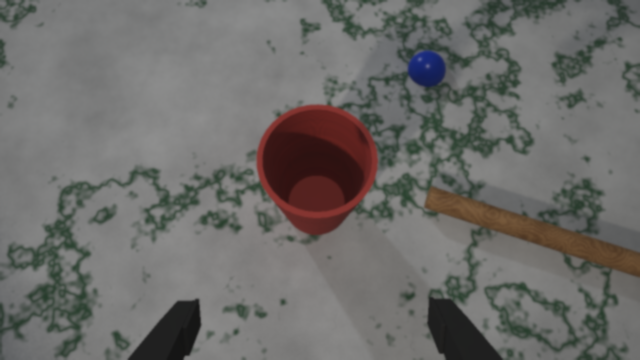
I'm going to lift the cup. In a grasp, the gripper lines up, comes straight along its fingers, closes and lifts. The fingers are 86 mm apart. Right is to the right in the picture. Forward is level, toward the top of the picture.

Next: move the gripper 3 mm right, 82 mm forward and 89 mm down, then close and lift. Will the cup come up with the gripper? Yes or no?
Yes
